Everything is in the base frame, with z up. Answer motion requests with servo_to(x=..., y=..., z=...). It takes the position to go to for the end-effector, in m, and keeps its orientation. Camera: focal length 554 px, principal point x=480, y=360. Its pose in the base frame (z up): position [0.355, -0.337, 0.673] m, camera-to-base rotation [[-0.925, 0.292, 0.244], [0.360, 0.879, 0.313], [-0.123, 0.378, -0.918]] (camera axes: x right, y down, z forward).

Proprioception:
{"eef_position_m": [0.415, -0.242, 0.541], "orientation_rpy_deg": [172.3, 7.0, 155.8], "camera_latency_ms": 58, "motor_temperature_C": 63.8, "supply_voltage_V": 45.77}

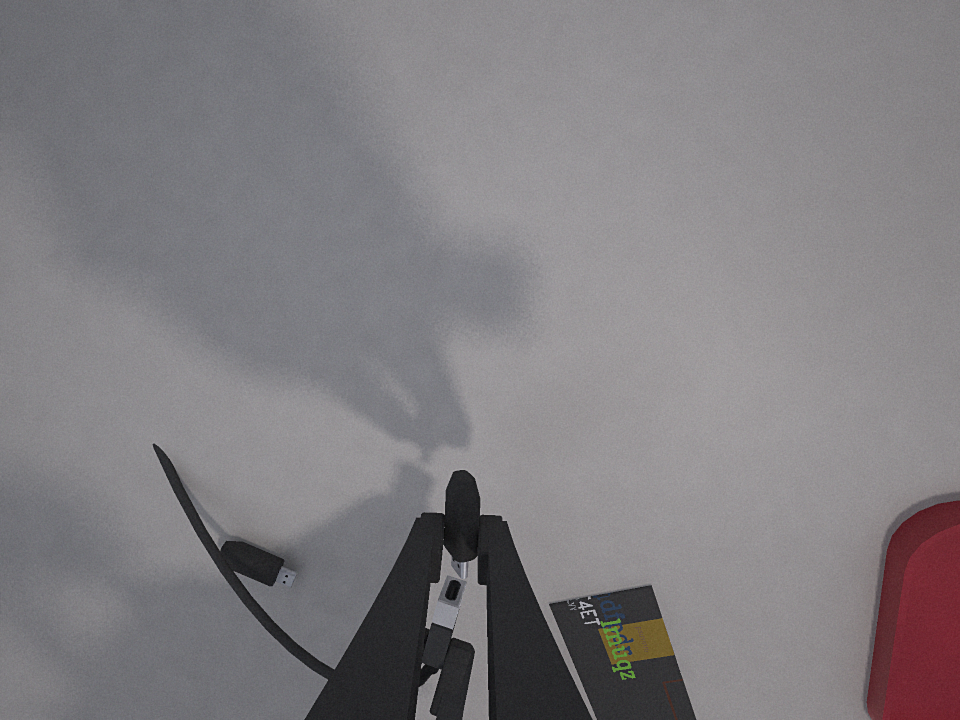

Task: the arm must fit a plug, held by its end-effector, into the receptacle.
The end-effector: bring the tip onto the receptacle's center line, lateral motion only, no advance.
servo_to(x=0.415, y=-0.243, z=0.544)
